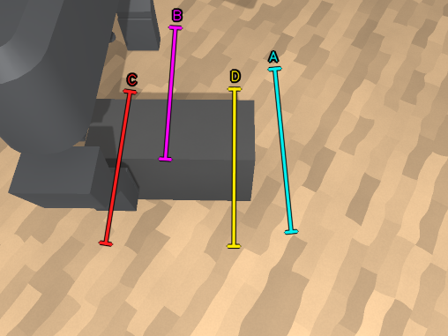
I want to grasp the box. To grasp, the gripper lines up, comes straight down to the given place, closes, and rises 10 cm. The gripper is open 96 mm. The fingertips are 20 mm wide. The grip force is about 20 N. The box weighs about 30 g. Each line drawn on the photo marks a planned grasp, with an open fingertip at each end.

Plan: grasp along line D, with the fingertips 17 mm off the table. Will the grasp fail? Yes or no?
No
